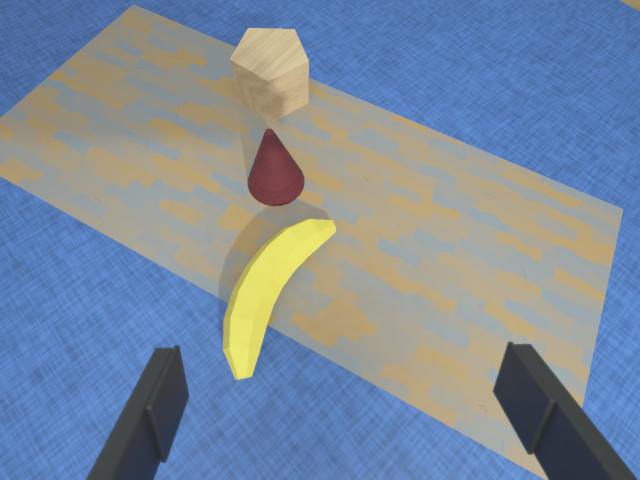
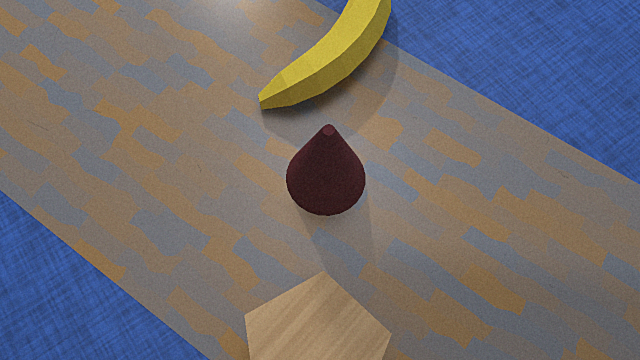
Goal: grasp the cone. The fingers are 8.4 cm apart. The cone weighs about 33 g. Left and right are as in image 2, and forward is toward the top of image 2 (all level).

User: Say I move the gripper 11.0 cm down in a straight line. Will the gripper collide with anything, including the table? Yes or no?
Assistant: No
